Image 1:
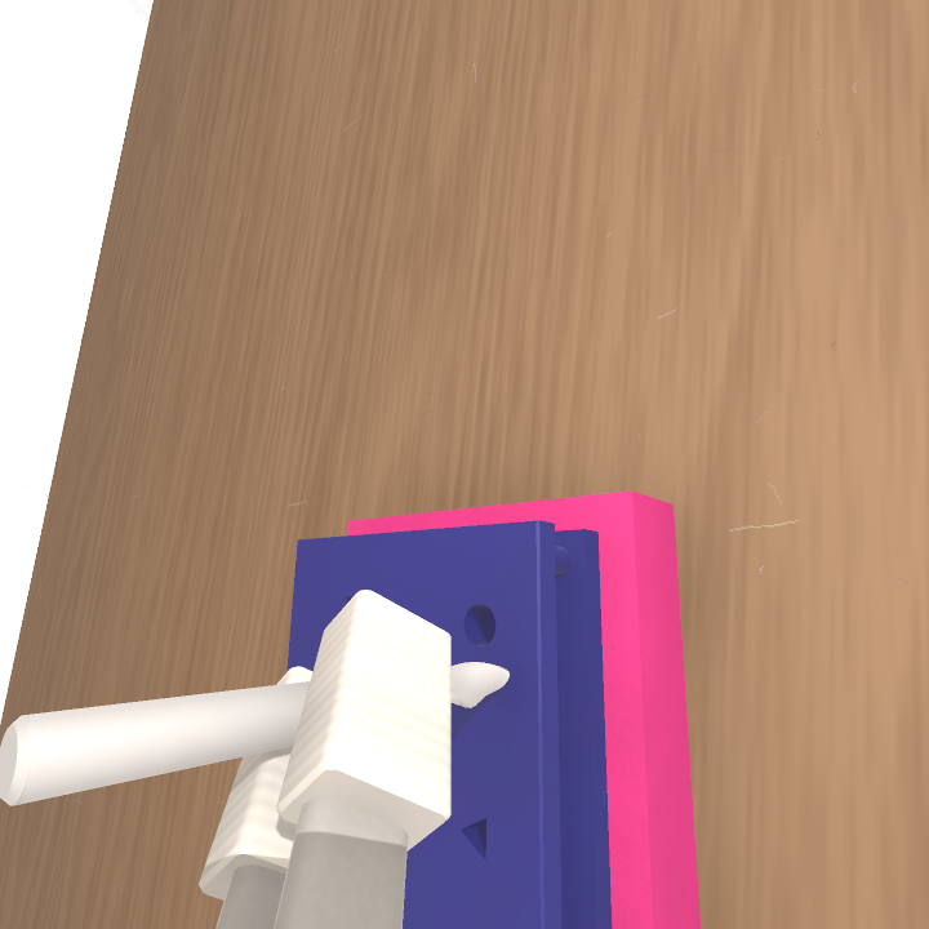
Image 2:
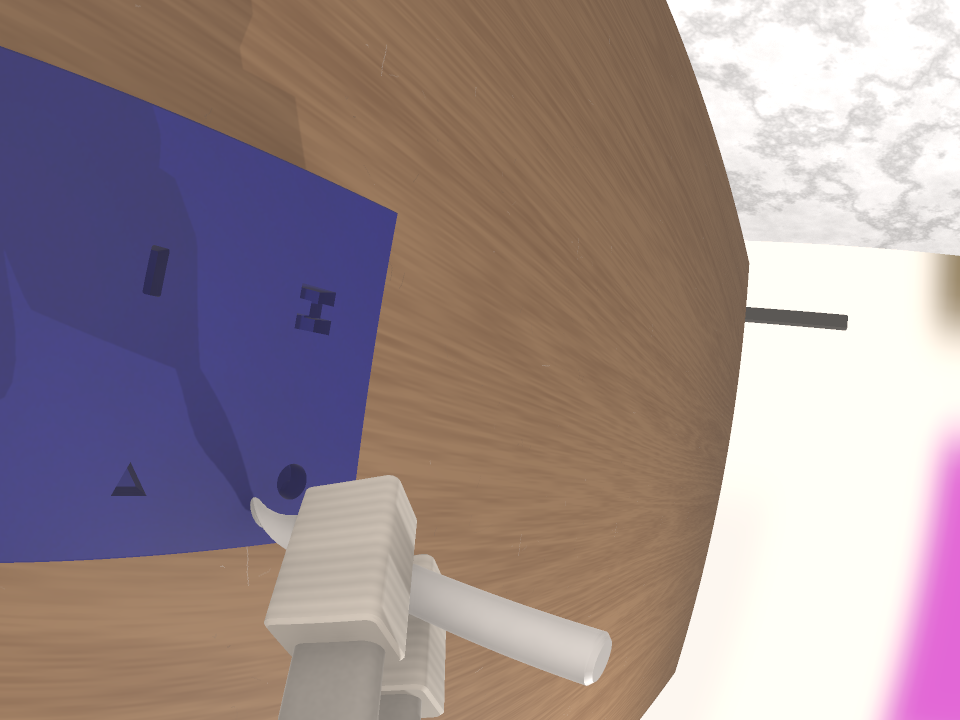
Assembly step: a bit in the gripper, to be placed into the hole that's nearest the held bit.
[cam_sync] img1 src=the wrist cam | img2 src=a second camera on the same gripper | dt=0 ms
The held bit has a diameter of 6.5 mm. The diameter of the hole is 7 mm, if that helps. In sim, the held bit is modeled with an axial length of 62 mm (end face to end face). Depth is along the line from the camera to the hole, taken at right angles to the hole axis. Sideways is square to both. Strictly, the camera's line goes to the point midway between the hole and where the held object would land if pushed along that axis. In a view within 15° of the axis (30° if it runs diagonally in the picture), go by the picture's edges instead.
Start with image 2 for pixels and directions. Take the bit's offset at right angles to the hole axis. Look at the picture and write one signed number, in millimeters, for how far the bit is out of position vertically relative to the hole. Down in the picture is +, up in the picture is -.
+7.8 mm
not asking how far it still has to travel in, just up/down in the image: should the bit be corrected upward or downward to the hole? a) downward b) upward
b
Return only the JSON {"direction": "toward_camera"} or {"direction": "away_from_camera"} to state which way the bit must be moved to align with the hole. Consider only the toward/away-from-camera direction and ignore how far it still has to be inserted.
{"direction": "away_from_camera"}
